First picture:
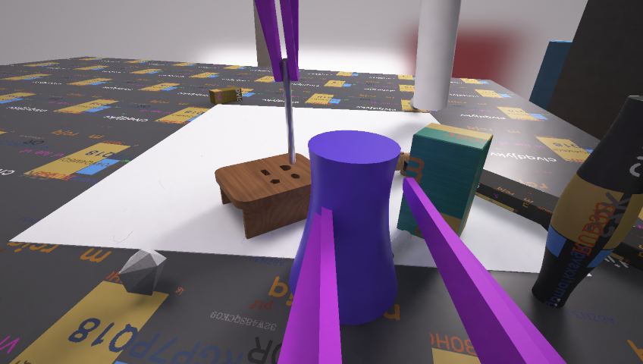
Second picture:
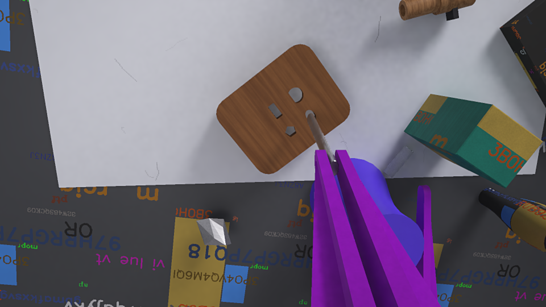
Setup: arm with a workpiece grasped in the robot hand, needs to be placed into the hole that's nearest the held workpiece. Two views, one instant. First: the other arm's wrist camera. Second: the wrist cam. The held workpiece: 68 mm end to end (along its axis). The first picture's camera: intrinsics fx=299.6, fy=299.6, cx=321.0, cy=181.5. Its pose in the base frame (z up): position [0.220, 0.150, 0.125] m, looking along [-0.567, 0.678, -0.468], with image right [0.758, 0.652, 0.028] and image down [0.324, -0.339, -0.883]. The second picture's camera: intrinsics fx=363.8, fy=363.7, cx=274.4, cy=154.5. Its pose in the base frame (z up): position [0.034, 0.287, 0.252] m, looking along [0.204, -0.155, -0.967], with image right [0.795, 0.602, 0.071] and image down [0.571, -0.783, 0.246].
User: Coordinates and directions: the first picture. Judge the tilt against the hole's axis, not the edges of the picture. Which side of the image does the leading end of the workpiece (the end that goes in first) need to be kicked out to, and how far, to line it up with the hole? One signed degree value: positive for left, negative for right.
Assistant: 2°

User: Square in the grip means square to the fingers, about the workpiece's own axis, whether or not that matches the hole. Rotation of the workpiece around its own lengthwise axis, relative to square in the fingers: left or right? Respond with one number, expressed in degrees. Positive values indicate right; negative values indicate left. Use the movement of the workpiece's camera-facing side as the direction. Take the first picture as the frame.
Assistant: 2

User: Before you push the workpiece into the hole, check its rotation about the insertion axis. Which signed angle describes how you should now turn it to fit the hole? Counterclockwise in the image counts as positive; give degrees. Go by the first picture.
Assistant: +35°

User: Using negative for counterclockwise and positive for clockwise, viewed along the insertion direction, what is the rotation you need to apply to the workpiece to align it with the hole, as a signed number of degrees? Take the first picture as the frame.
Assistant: -35°

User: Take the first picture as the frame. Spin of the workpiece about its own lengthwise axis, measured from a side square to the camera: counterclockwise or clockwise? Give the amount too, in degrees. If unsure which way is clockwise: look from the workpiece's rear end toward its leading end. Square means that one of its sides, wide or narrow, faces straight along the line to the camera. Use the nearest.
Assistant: Hard to tell from this view: somewhere between 18 degrees clockwise and 25 degrees counterclockwise. A closer look or another angle would help.

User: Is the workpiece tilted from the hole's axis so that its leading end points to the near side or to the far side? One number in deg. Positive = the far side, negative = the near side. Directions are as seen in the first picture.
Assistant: 9

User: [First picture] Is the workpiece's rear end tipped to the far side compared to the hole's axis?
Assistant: no
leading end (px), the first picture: [292, 161]
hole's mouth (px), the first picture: [295, 176]
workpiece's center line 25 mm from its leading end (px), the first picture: [290, 129]
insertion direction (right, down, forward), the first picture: [-0.03, 0.88, 0.47]
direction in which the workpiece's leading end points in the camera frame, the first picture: [0.00, 0.80, 0.60]
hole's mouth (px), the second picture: [310, 116]
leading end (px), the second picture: [310, 119]
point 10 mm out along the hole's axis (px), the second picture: [313, 118]
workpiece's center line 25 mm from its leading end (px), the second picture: [317, 133]
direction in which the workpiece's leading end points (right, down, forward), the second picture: [-0.05, -0.40, 0.92]
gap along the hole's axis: 11 mm
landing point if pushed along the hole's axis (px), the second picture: [307, 116]
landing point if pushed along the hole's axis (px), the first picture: [292, 176]

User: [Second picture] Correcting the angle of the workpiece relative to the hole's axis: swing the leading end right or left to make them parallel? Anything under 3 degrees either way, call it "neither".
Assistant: neither

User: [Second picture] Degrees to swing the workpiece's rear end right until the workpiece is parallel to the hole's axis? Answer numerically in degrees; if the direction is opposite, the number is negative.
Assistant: 1
